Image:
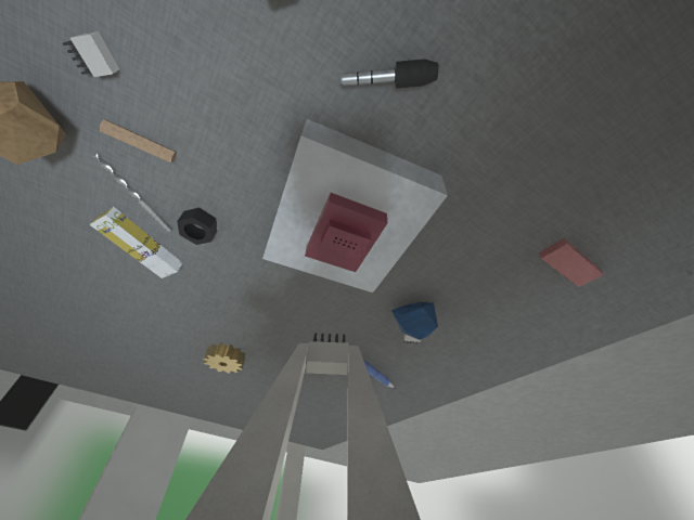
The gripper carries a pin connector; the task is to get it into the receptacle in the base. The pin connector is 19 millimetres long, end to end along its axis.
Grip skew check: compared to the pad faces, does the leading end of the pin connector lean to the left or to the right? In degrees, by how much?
0°

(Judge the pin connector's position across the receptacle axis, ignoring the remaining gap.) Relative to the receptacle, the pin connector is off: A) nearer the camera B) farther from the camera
A

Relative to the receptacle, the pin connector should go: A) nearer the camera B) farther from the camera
B

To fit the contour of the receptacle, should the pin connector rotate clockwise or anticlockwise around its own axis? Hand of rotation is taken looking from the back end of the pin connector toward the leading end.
clockwise

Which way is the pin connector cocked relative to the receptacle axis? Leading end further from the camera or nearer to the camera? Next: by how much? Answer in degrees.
further, 16°

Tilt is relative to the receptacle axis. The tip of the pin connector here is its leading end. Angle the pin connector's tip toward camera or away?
toward
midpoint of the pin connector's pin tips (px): [329, 337]
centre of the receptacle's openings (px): [344, 243]
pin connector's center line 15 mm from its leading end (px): [327, 360]
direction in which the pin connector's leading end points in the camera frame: [0.03, -0.50, 0.87]
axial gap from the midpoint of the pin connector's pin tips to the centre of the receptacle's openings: 74 mm
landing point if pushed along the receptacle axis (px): [339, 238]
